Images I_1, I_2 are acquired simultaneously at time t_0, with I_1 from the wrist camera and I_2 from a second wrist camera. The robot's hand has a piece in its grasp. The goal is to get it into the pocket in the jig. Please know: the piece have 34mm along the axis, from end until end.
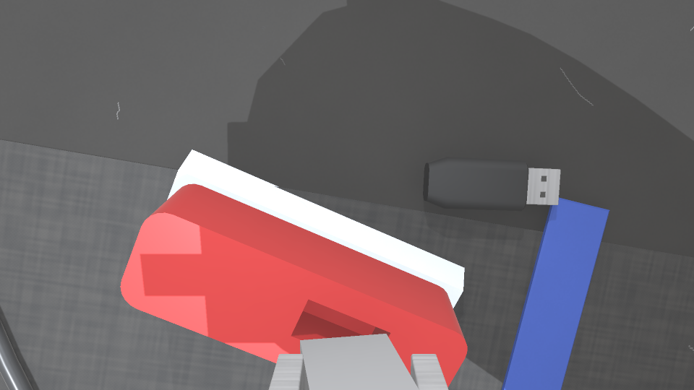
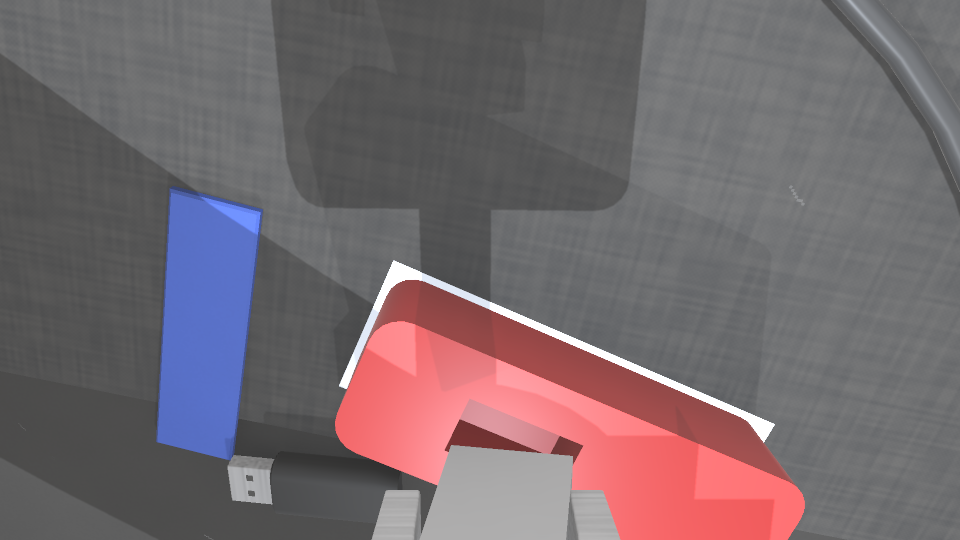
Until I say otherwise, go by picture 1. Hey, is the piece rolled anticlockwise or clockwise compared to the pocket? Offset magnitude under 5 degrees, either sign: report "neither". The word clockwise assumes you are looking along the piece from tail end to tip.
Anticlockwise

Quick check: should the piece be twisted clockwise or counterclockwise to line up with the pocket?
clockwise

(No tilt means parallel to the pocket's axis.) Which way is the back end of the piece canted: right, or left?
It's canted right.

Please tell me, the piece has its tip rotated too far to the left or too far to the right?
Too far to the left.

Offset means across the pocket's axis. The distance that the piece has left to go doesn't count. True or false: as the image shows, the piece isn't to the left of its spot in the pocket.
True

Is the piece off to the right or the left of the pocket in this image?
The right

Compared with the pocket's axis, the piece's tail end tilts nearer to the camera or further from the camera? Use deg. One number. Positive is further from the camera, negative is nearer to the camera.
-7
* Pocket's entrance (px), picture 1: [340, 334]
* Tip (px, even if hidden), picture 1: [343, 354]
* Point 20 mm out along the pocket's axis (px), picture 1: [339, 377]
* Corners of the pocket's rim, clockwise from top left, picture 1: [308, 299], [390, 332], [371, 368], [290, 335]
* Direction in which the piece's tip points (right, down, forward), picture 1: [-0.16, -0.15, 0.97]
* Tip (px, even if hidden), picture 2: [511, 471]
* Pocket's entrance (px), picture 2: [513, 448]
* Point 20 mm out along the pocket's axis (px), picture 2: [519, 503]
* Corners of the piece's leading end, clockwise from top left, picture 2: [454, 445], [570, 456], [568, 496], [455, 485]
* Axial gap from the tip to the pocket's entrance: 10 mm
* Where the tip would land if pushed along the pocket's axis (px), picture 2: [509, 446]
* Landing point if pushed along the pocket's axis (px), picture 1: [343, 335]

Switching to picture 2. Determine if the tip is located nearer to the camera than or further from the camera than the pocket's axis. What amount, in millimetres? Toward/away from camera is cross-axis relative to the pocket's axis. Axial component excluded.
0 mm

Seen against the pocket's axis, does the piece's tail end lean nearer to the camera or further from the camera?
Further

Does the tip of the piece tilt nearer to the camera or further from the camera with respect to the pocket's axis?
Nearer
